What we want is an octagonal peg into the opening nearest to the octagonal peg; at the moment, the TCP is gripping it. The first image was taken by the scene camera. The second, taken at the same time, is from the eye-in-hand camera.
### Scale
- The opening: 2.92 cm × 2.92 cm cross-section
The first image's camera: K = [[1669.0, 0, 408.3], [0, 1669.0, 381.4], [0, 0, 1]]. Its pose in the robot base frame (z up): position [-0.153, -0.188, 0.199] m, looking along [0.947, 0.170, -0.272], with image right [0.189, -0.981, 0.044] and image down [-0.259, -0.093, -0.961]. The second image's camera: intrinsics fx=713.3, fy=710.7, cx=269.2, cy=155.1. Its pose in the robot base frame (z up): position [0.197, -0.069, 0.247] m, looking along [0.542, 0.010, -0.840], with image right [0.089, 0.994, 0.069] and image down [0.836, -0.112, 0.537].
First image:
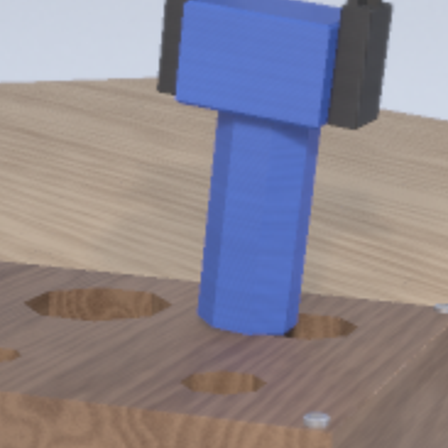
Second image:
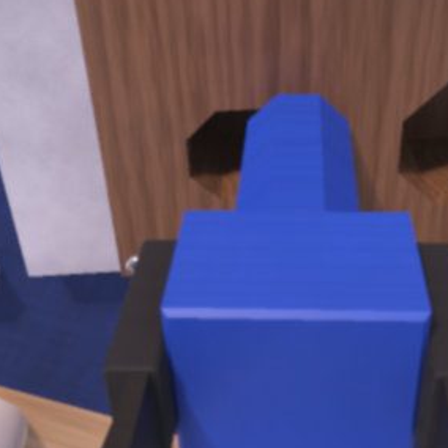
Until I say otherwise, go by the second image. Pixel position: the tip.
[298, 138]
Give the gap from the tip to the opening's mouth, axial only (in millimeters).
1.8
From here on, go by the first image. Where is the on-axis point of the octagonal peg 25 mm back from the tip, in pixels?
[256, 235]
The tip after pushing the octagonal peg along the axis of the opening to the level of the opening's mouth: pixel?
[247, 324]
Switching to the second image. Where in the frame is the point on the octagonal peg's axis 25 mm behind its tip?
[297, 189]
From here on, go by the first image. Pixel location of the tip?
[247, 318]
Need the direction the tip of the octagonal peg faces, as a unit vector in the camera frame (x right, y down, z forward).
[-0.14, 0.93, 0.33]
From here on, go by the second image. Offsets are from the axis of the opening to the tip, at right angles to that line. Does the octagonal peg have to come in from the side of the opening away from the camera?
No
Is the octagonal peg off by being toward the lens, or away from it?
Toward the lens, 4.3 mm.
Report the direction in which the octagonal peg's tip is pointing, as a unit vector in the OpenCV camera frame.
[0.04, -0.51, 0.86]
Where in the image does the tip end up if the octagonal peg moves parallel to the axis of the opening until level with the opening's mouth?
[297, 135]
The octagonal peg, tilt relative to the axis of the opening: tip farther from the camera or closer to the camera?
Farther
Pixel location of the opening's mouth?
[240, 156]
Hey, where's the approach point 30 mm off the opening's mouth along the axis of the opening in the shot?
[245, 223]
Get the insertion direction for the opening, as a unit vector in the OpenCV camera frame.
[-0.07, -0.54, 0.84]
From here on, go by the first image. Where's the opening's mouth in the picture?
[304, 326]
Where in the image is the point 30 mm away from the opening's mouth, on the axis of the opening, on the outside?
[307, 223]
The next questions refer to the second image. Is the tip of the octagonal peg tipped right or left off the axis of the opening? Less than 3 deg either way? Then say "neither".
Right
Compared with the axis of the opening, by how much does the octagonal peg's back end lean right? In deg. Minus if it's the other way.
-6
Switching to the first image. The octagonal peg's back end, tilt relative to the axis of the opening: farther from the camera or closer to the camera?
Closer
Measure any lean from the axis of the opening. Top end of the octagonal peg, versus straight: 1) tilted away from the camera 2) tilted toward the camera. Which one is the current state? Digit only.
2
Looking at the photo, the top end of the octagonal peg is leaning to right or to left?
right
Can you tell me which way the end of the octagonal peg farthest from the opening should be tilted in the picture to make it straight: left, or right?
Left
